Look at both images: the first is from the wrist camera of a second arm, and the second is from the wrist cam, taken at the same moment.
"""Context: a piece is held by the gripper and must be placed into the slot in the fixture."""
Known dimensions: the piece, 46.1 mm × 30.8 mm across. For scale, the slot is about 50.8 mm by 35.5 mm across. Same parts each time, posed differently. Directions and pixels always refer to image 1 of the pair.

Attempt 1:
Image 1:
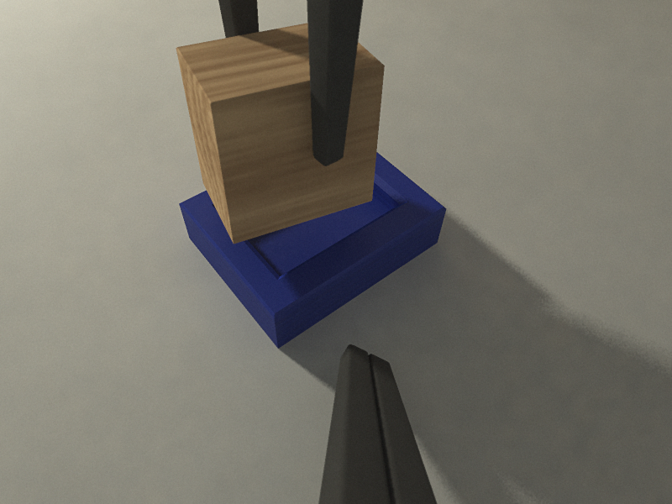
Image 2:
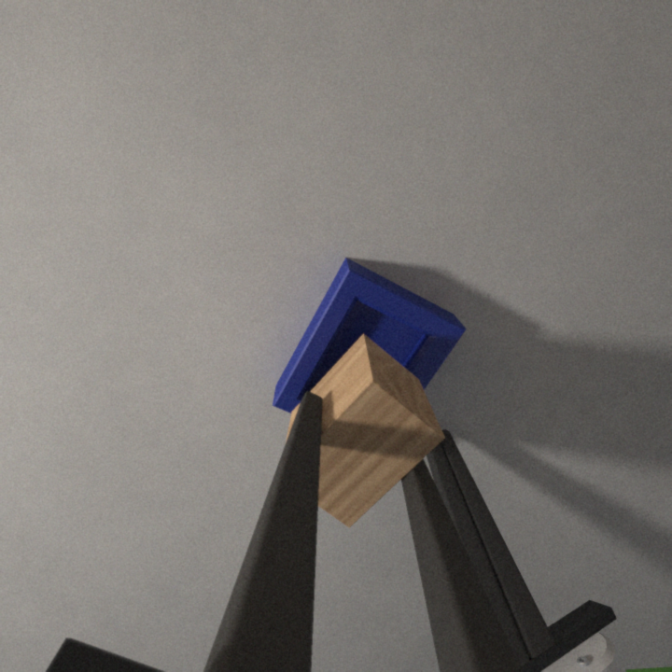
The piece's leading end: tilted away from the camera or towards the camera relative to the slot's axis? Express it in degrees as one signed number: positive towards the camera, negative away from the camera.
5.6
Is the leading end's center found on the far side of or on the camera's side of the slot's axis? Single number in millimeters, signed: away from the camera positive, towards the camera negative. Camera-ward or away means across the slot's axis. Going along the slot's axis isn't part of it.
-4.3
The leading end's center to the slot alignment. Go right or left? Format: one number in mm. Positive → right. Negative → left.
7.9
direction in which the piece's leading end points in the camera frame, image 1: [-0.02, 0.69, 0.72]
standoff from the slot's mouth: 9.9 mm

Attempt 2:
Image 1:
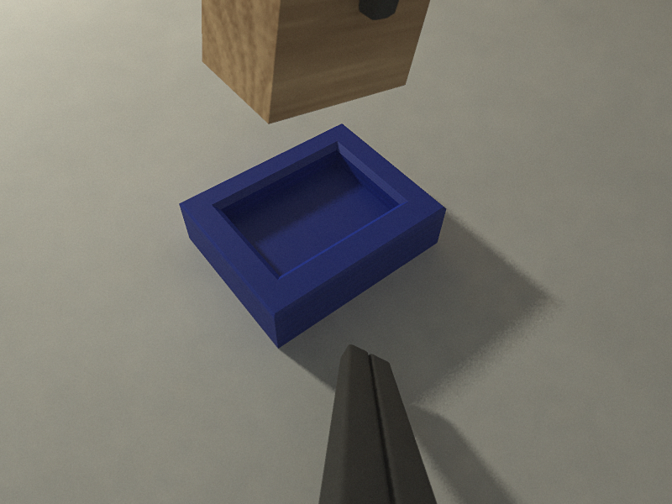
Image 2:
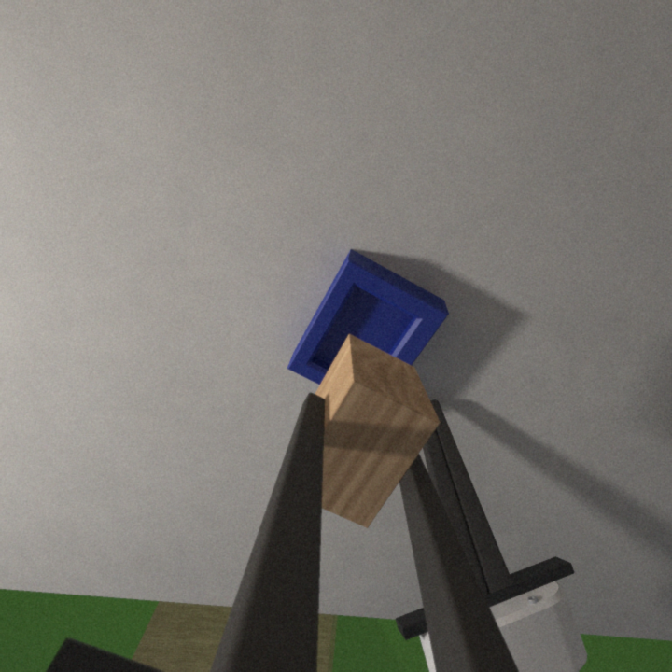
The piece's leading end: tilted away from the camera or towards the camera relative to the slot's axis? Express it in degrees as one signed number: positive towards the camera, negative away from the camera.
5.0
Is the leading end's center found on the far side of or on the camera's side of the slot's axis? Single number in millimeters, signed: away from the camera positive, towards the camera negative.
0.5
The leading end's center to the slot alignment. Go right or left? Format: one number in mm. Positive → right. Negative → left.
0.3
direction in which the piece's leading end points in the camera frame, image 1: [-0.17, 0.68, 0.71]
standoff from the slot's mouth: 49.9 mm

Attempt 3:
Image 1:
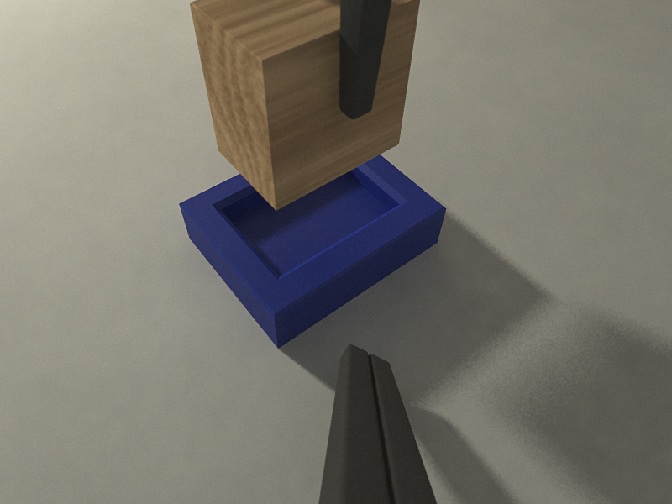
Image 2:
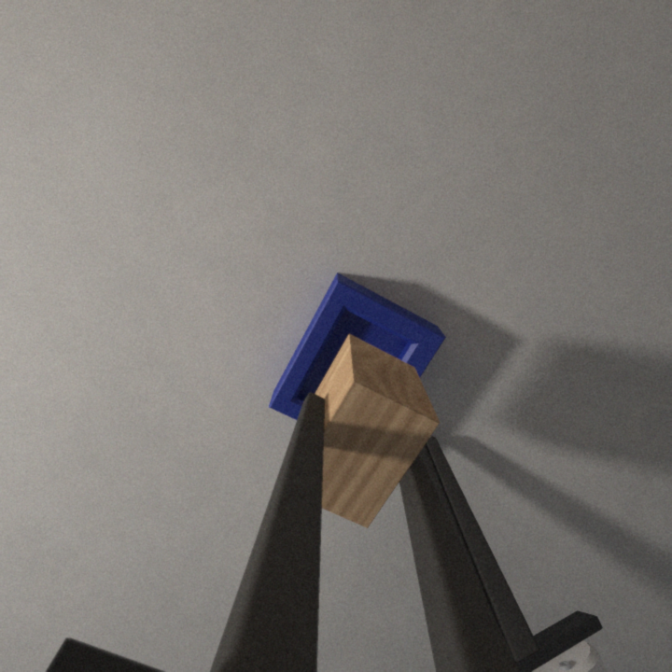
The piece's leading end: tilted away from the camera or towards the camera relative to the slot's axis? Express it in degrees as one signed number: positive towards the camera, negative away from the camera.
0.0
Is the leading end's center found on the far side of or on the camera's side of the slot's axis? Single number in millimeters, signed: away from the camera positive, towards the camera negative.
0.0
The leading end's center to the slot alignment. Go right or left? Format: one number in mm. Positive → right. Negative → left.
0.0
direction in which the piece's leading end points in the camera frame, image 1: [-0.02, 0.62, 0.79]
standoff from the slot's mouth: 24.4 mm

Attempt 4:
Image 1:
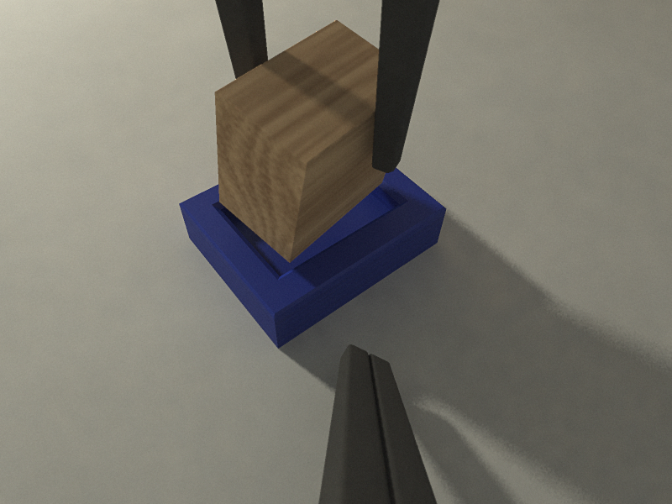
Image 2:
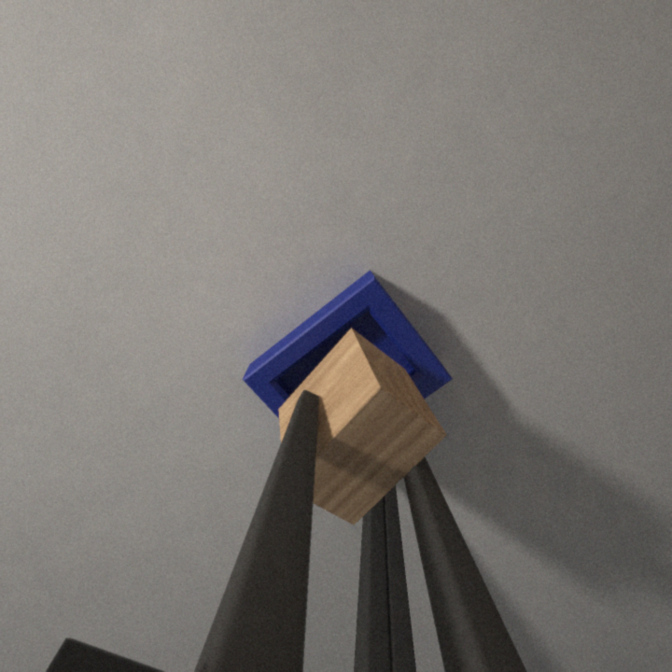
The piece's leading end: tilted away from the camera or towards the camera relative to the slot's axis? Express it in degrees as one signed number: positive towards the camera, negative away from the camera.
-7.3
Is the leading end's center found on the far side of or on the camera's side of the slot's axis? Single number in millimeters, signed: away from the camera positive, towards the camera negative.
-1.6
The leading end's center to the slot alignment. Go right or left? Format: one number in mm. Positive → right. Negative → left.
2.2
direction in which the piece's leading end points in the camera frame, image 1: [-0.16, 0.51, 0.84]
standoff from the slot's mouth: 6.8 mm
